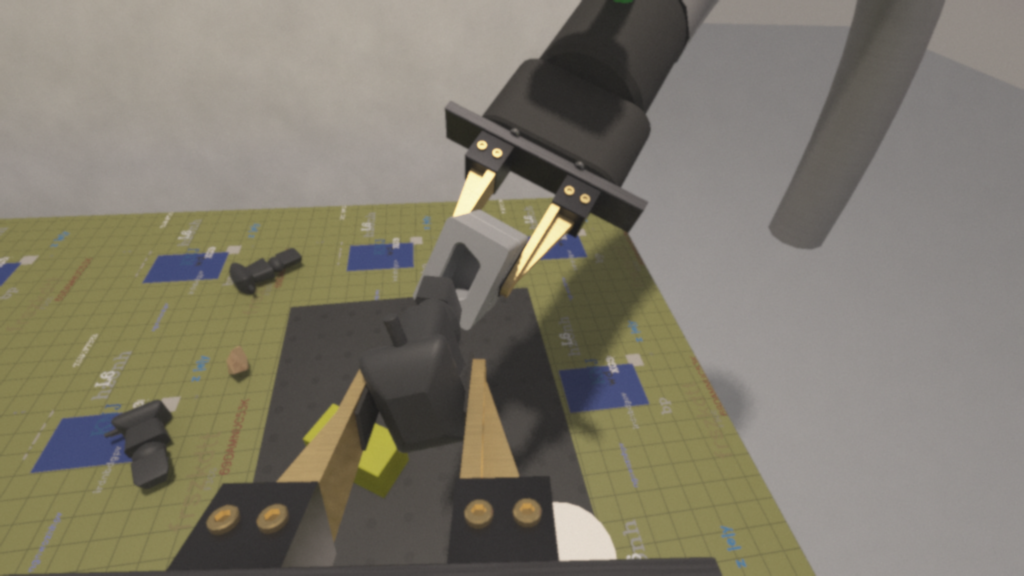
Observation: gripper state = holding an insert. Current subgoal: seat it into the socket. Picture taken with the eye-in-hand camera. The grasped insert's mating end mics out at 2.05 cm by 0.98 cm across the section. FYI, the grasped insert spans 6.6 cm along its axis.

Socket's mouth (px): (458, 275)
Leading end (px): (445, 294)
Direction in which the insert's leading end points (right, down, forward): [-0.02, -0.43, 0.90]
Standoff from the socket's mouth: 13.7 mm
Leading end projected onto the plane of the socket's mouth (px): (458, 285)
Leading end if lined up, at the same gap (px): (445, 283)
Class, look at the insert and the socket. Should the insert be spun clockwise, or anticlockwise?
clockwise
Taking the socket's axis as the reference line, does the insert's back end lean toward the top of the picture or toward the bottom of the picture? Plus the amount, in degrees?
12° down
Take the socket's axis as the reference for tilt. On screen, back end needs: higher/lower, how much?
Higher, 12°
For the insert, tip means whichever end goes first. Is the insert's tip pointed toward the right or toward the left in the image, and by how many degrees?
Toward the left, 15°
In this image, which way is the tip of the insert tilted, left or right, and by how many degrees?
Left, 15 degrees
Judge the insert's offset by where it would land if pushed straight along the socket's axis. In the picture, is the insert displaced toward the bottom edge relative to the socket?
Yes
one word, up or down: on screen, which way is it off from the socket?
down
